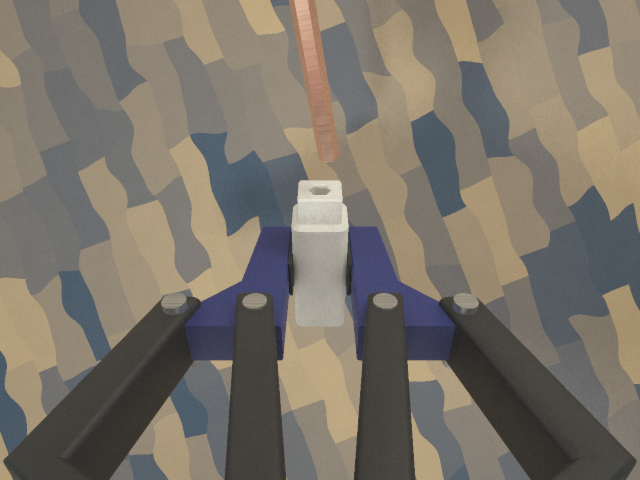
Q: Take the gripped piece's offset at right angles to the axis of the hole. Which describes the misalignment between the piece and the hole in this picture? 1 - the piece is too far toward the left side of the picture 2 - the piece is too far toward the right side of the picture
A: 2
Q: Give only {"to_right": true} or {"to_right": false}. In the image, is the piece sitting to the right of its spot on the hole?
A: {"to_right": true}
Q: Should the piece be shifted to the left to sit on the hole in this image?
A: Yes
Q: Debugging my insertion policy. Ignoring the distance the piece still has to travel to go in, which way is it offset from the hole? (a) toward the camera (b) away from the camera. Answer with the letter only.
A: a
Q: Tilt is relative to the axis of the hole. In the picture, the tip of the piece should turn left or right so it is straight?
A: left
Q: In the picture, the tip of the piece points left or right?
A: right
